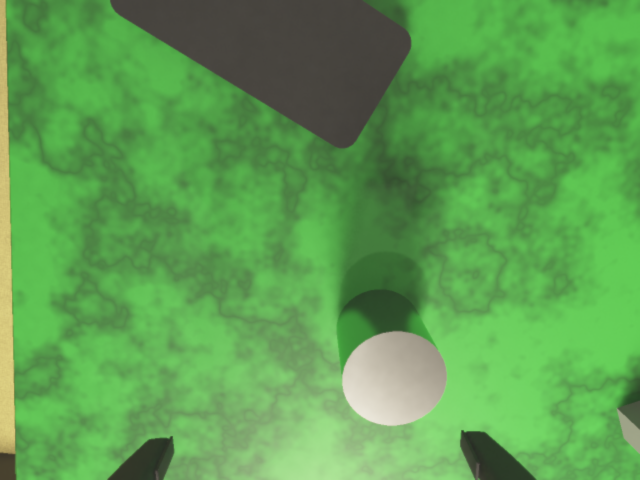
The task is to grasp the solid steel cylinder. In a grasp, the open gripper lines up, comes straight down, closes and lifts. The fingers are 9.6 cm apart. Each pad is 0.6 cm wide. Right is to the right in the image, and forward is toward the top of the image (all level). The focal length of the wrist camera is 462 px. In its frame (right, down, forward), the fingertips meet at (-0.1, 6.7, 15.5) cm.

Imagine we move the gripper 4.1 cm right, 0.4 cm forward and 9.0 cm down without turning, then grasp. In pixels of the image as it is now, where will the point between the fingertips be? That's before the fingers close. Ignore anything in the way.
(393, 317)

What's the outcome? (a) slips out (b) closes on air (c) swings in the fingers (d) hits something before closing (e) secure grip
a

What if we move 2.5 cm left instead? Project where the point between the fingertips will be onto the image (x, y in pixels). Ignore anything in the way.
(243, 441)

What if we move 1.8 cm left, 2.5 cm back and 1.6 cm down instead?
(270, 469)

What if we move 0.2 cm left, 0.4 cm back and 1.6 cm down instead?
(311, 423)

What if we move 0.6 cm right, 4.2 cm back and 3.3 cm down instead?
(330, 473)
